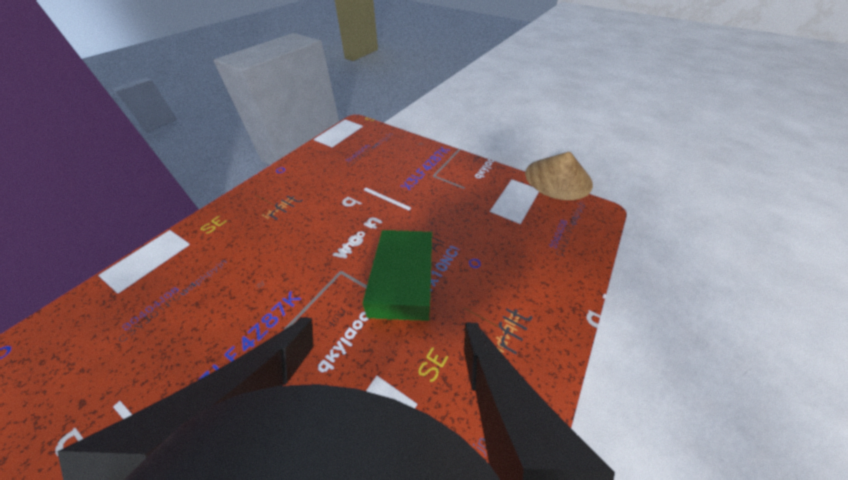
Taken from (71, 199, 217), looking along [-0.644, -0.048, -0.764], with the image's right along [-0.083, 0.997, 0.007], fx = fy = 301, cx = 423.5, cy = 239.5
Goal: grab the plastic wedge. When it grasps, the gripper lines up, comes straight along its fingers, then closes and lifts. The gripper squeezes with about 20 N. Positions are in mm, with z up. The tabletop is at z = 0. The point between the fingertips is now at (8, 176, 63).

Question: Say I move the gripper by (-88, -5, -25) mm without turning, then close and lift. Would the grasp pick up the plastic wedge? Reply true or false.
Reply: false

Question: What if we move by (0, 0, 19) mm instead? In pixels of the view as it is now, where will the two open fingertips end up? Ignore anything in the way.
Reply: (302, 316) and (468, 321)

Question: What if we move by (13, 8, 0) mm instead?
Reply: (321, 358) and (480, 363)

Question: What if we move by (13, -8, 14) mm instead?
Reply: (279, 345) and (449, 350)

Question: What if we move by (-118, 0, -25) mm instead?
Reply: (365, 211) and (460, 213)
